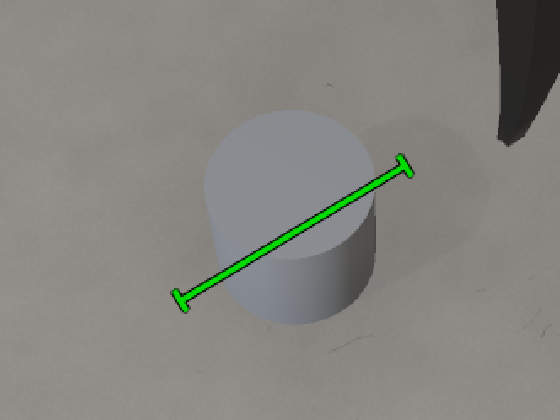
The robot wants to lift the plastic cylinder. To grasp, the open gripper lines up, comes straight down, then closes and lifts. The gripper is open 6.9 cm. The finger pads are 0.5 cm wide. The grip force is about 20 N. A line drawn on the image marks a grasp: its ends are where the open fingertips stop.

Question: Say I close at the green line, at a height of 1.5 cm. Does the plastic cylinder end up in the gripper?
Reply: Yes.
